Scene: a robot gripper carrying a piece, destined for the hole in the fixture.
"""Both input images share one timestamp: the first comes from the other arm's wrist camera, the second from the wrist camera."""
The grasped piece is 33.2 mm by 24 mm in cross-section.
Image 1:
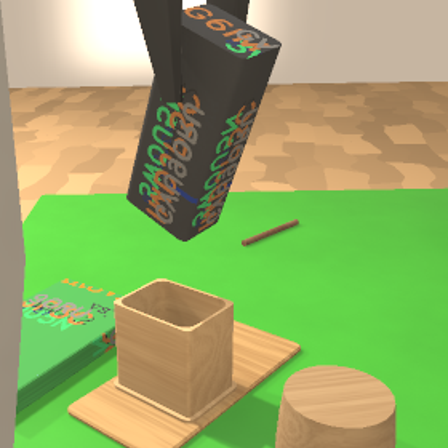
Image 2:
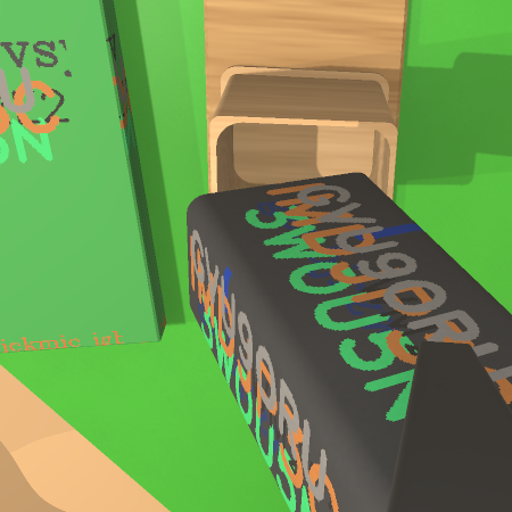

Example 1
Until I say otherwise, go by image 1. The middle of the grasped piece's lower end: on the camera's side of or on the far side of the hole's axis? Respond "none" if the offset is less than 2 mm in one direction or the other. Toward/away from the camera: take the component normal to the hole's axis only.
Far side
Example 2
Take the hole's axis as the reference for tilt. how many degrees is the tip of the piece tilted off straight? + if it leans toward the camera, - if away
-20.3°
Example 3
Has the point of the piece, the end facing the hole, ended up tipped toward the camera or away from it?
Away from it
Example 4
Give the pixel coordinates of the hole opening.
x=173, y=302
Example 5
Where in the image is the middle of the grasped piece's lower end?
x=172, y=208
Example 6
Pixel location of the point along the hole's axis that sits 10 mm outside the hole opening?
x=172, y=280
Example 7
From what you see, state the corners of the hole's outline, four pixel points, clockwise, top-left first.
x=115, y=302, x=160, y=278, x=231, y=302, x=187, y=330
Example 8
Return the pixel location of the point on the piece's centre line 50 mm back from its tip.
x=203, y=101
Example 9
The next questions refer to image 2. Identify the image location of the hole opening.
x=303, y=187
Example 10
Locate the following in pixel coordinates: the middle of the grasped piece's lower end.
x=281, y=242
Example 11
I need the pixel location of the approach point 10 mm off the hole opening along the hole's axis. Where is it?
x=303, y=204
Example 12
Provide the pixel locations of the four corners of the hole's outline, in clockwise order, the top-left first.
x=215, y=121, x=392, y=128, x=383, y=246, x=218, y=243
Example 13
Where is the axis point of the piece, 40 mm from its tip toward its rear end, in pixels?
x=390, y=389
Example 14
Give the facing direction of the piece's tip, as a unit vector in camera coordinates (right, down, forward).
[-0.48, -0.47, 0.74]
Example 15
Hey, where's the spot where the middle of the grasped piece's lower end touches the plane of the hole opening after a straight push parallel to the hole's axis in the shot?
x=287, y=166
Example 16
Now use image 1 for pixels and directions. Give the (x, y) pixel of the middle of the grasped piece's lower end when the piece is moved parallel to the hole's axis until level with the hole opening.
x=173, y=296
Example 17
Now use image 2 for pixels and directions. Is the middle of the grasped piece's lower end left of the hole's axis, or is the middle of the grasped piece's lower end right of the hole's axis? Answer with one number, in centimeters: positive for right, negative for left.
-0.37
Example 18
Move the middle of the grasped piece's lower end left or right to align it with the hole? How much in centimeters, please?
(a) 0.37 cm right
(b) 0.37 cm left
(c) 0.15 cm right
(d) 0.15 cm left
a
